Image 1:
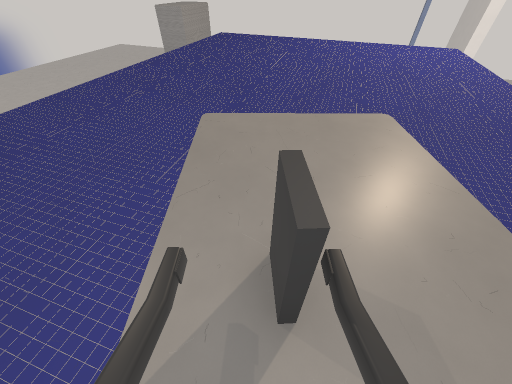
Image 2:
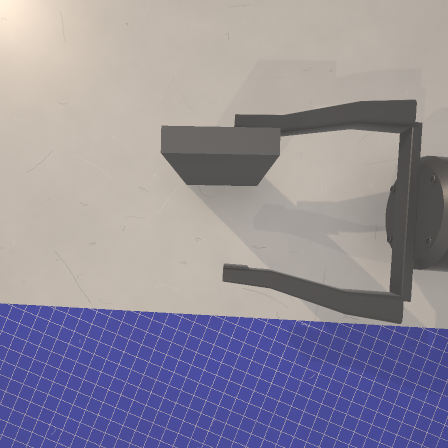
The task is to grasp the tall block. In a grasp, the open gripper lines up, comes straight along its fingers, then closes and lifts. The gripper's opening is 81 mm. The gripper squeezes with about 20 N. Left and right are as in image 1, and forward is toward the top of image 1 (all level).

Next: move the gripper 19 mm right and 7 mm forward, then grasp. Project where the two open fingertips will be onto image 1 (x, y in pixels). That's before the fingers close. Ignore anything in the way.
(218, 244) and (350, 245)

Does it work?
Yes.

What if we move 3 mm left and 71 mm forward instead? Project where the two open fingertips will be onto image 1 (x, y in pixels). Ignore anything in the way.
(200, 177) and (300, 179)

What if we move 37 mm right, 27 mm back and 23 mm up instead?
(246, 279) and (431, 280)
